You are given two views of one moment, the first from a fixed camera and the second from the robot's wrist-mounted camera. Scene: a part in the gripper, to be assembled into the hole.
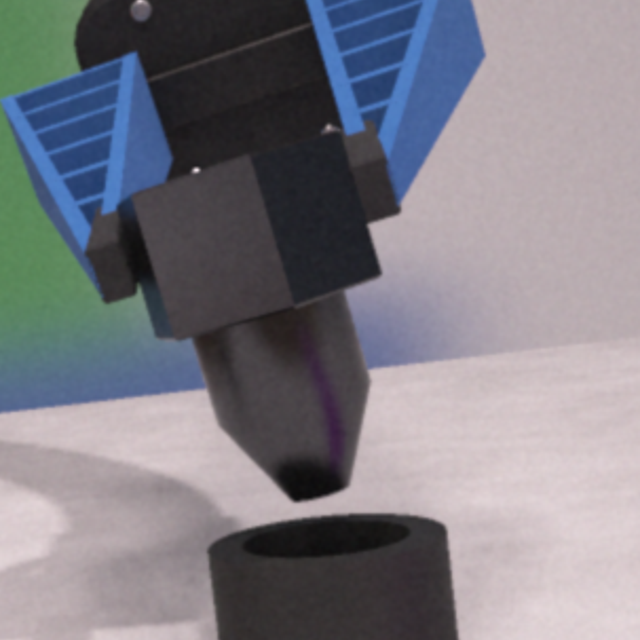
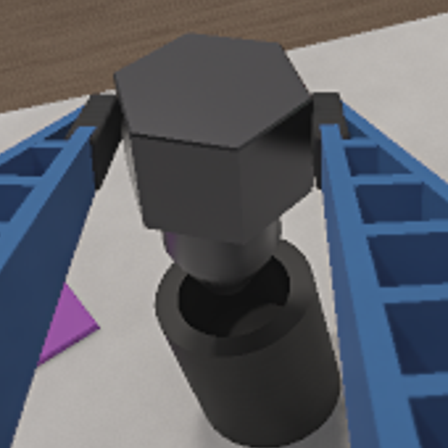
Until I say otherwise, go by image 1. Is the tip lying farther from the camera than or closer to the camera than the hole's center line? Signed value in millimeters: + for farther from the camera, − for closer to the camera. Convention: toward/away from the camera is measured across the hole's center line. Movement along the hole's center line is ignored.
2.2
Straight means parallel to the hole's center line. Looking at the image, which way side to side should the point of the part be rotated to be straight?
Left
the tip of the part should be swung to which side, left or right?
left
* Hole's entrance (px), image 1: (325, 538)
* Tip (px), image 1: (320, 492)
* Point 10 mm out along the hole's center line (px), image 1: (318, 479)
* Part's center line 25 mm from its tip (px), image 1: (278, 351)
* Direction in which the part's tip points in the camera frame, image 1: [0.30, 0.95, 0.07]
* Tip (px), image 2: (225, 279)
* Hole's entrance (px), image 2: (233, 290)
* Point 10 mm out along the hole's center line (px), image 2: (223, 265)
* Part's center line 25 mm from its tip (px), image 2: (219, 203)
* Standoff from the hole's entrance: 7.4 mm
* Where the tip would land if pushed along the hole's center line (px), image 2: (232, 298)
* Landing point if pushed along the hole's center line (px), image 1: (325, 535)
